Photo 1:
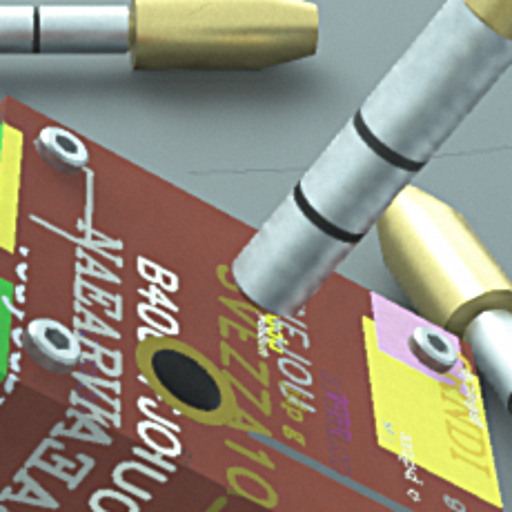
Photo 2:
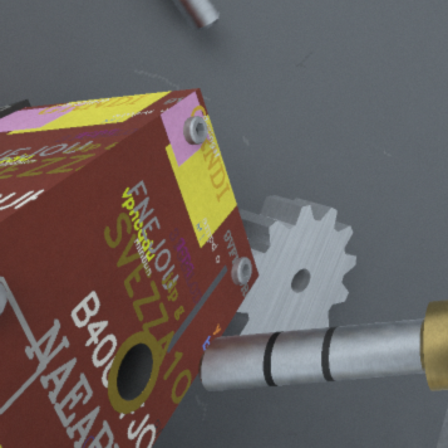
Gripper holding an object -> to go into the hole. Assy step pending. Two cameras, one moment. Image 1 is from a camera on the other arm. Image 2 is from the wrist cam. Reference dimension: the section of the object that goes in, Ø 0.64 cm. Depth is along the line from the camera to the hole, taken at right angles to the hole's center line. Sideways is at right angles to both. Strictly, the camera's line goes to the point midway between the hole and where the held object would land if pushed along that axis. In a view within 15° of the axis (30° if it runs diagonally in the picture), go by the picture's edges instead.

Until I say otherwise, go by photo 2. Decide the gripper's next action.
It's lined up and straight, so push it straight in.
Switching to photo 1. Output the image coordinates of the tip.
(259, 294)
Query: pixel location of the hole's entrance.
(186, 380)
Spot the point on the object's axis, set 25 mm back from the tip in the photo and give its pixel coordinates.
(459, 56)
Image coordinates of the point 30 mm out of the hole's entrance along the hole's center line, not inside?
(416, 106)
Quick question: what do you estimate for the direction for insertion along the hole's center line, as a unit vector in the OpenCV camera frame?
[-0.48, 0.68, 0.55]
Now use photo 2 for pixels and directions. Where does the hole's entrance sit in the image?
(135, 371)
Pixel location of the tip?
(208, 364)
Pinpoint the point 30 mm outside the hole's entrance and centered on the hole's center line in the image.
(356, 351)
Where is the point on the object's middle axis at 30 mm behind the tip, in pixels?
(432, 344)
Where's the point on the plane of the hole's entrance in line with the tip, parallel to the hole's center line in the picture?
(135, 370)
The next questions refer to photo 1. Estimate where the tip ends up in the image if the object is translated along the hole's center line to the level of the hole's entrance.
(187, 380)
